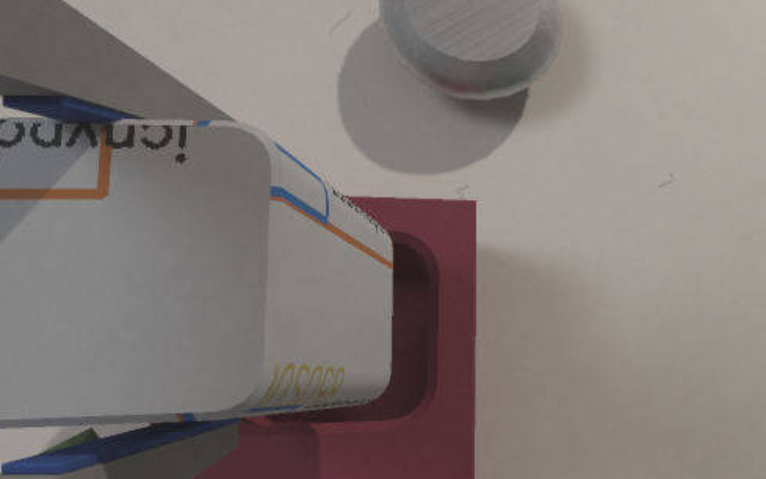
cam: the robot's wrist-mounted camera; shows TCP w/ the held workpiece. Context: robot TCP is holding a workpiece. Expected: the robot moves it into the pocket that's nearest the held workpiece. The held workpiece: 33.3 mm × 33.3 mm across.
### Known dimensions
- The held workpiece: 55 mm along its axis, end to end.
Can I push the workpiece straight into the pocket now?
No. Tilt the workpiece's tail end 6.6° right and 5.0° up in the image, pivoting on its lower end. Move the workpiece 3.4 mm right. Then push it straight in.
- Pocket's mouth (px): (329, 328)
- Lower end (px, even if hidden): (294, 312)
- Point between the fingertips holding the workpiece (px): (220, 284)
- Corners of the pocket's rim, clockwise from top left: (232, 237), (429, 240), (425, 418), (217, 427)
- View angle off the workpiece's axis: 19.5°
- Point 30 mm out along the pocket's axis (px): (294, 299)
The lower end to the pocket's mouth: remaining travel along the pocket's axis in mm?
Unclear from nearly end-on: roughly 2 to 19 mm. A look from the side would help.
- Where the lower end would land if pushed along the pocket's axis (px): (310, 324)
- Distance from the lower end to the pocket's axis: 3.5 mm
